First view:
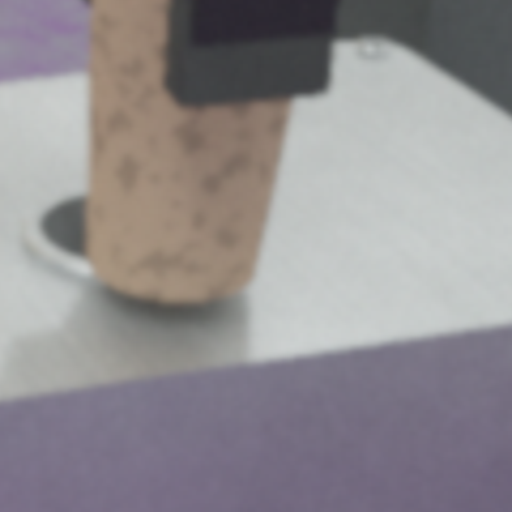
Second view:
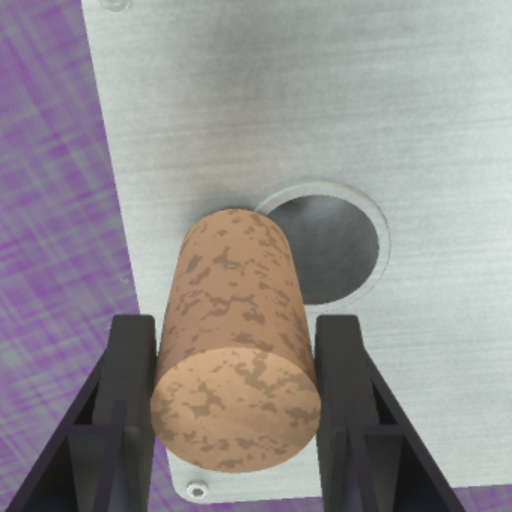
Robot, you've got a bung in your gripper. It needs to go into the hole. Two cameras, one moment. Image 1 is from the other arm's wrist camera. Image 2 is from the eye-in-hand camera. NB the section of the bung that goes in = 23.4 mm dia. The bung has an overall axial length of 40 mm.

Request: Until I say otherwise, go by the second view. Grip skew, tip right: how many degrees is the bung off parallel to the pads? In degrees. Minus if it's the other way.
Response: 0
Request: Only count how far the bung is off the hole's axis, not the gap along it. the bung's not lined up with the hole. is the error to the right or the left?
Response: to the left
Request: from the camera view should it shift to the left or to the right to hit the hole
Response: to the right
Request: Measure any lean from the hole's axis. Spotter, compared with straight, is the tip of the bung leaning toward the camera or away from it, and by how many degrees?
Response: Toward the camera, 2°
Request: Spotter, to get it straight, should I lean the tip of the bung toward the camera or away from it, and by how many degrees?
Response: Away from the camera, 2°
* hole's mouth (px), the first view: (133, 227)
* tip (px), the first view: (171, 264)
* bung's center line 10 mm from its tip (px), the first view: (179, 187)
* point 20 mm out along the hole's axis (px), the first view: (143, 77)
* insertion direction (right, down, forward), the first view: [0.03, 0.86, 0.51]
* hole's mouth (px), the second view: (314, 252)
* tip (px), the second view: (235, 257)
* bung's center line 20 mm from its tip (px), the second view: (235, 325)
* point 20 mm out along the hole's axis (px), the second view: (323, 316)
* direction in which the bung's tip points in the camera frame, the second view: [0.00, -0.58, 0.81]
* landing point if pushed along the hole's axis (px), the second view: (235, 252)
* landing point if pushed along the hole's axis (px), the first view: (170, 276)
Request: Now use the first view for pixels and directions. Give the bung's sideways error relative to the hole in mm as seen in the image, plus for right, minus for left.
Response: +5 mm
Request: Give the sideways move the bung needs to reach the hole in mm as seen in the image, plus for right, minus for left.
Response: -5 mm
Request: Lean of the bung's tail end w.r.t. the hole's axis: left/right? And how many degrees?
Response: 2 deg right
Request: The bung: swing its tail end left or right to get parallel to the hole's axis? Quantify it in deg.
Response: 2 deg left
